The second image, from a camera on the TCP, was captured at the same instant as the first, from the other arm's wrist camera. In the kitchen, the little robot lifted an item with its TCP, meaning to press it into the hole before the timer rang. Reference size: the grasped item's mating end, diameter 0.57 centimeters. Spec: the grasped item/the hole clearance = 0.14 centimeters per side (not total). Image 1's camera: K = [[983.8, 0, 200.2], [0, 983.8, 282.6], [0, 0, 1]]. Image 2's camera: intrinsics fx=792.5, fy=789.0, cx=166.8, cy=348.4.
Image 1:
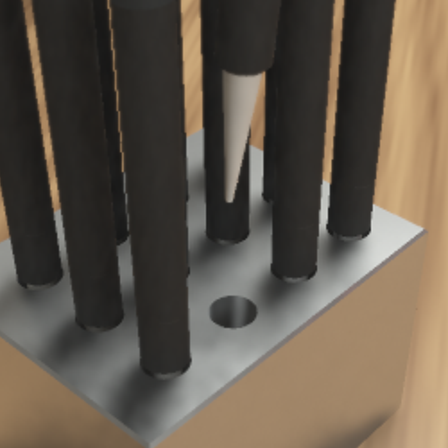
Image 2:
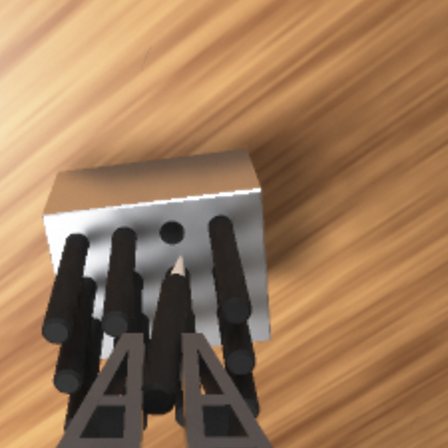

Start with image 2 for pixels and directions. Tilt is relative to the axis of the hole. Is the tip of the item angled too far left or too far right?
Too far right
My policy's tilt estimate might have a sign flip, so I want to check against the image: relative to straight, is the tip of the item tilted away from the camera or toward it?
The tip is tilted away from the camera.
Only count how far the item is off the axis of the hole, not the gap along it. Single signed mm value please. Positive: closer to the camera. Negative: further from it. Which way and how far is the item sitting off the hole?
1.5
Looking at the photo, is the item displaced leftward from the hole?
No
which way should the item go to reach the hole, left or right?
left
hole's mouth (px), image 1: [232, 311]
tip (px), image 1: [229, 200]
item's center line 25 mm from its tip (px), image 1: [244, 50]
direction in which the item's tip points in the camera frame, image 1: [-0.07, 0.78, 0.62]
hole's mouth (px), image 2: [172, 232]
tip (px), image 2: [180, 257]
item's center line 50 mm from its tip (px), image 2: [168, 327]
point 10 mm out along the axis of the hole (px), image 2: [172, 243]
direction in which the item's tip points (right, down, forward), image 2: [0.07, -0.46, 0.89]
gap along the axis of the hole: 25.6 mm
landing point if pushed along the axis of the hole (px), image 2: [178, 228]
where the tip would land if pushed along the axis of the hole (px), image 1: [229, 322]
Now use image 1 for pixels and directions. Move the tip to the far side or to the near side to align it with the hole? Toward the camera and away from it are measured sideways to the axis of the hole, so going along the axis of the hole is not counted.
far side
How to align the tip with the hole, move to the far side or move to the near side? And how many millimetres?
far side, 2.7 mm
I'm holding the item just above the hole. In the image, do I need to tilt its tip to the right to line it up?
Yes
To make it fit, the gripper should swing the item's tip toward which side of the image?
Right
